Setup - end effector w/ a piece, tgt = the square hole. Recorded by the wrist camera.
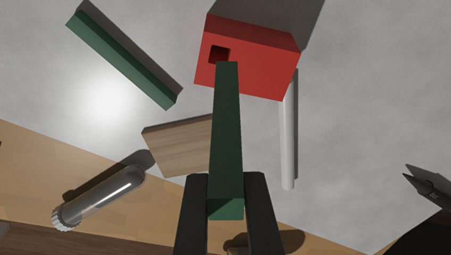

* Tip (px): (226, 70)
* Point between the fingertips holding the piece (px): (225, 178)
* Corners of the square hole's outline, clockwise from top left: (211, 44), (231, 48), (226, 67), (207, 62)
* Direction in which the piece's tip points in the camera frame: [0.01, -0.64, 0.77]
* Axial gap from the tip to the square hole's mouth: 22 mm
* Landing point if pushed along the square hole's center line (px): (226, 53)
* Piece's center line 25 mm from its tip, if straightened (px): (226, 95)

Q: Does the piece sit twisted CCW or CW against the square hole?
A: It sits twisted 14° CCW.

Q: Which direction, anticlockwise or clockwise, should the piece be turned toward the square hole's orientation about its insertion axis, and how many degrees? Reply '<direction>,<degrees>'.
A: clockwise,14

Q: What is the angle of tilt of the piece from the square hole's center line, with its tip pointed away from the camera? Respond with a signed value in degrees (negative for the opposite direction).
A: -4

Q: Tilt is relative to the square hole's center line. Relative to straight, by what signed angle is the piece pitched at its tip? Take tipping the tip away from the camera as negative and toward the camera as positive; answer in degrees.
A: +4°

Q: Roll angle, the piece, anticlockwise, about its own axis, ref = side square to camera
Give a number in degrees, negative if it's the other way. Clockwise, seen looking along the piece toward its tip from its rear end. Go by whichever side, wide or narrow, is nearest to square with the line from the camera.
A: 1

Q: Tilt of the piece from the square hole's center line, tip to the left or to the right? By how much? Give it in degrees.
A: 0°
